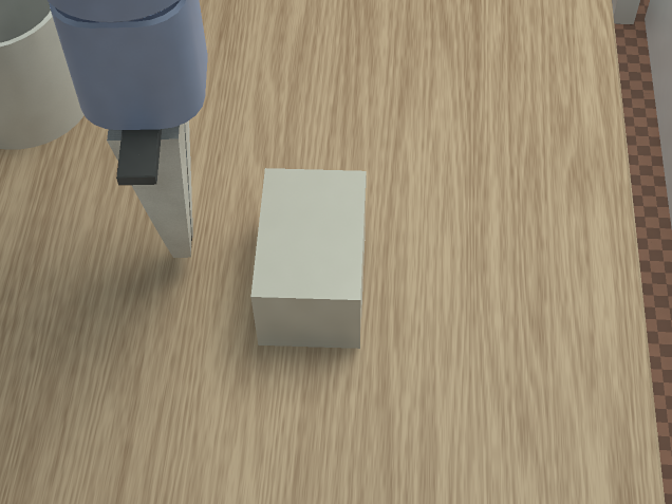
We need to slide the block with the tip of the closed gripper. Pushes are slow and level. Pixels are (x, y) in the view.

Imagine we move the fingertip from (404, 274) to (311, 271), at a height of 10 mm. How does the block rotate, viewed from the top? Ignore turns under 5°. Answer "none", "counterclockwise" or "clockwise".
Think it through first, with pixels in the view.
In the view, it goes mostly left.
The center of mass is at (312, 257). Projected to the push's height, it's at (313, 271).
The push's line passes through the center of mass.
Pushing left, through the center of mass, slides it with almost no turn.
Answer: none
